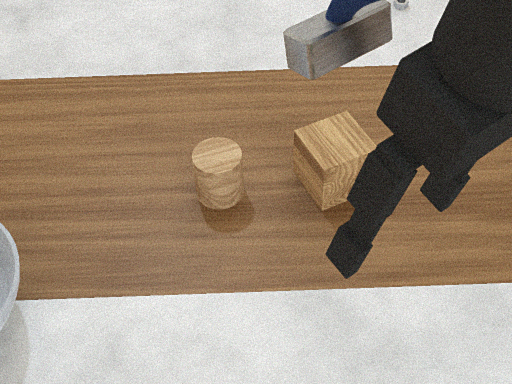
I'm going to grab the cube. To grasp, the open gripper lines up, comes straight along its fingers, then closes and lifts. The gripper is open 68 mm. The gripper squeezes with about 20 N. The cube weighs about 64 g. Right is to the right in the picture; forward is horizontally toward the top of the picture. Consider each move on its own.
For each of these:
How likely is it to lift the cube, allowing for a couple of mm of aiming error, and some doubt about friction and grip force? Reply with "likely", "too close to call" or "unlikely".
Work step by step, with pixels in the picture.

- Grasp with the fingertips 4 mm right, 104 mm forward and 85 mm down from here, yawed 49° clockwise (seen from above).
Open fingertips: (325, 186) and (414, 197)
Their height above the table: 24 mm
Way in: a finger hits the cube at (324, 170).
Answer: unlikely

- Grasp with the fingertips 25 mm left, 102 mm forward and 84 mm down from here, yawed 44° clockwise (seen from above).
Open fingertips: (287, 190) and (376, 195)
Their height above the table: 24 mm
Way in: clear.
The fingers overlap it by 22 mm from their tips.
They meet a corner or a slope.
That's too steep for friction to hold.
Answer: unlikely

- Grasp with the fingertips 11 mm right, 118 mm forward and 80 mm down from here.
Open fingertips: (344, 195) and (408, 153)
Their height above the table: 28 mm
Way in: clear.
The fingers overlap it by 6 mm from their tips.
They only catch its edge, so the first finger pushes it aside.
Answer: unlikely
